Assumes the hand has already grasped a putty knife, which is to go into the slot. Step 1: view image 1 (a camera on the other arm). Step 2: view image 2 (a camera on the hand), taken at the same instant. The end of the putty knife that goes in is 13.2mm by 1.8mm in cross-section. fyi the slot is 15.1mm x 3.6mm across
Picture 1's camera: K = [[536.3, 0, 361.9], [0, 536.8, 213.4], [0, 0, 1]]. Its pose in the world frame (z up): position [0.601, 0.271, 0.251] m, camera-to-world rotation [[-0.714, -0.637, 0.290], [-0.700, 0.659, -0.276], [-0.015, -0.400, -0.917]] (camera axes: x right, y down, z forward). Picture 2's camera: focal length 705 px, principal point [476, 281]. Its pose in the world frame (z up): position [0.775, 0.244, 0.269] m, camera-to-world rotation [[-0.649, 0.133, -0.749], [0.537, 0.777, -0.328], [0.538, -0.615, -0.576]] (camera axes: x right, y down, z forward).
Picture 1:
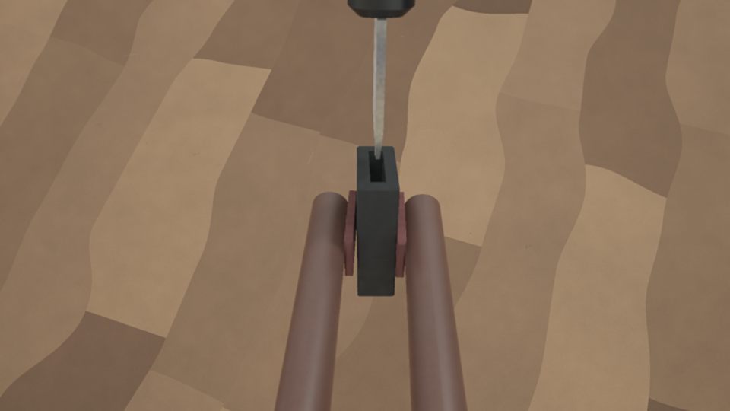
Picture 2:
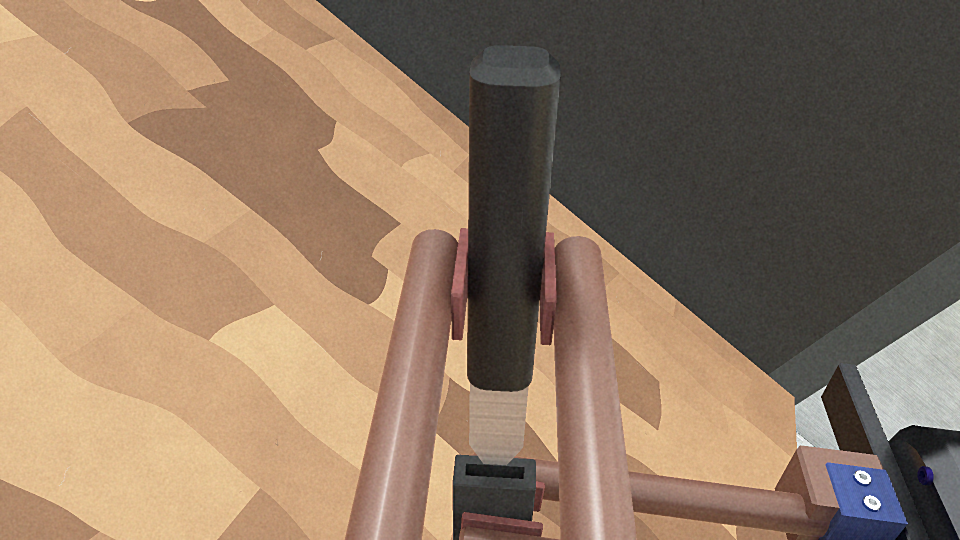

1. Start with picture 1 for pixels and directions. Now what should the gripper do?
It's lined up and straight, so push it straight in.
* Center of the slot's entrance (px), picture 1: [376, 165]
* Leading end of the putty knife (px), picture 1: [377, 153]
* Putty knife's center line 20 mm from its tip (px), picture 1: [379, 70]
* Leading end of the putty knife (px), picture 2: [495, 463]
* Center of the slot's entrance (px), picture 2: [494, 471]
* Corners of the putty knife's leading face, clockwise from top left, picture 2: [483, 460], [506, 462], [506, 465], [483, 463]
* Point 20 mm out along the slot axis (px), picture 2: [497, 420]
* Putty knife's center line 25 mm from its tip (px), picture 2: [498, 396]
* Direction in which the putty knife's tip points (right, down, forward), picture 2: [-0.01, 0.78, 0.63]
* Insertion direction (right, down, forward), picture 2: [-0.01, 0.78, 0.63]
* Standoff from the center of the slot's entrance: 3.4 mm
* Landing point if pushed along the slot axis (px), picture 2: [494, 471]
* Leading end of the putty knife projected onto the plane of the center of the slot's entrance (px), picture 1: [376, 165]
